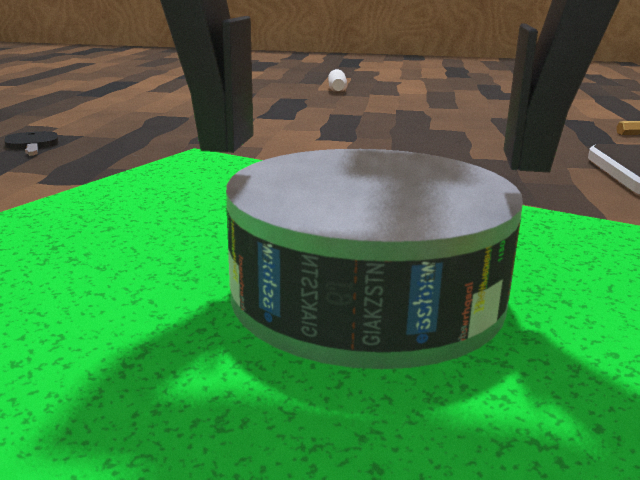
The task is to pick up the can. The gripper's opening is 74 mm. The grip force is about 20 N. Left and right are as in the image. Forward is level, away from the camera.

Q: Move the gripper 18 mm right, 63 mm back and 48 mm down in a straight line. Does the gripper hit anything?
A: Yes
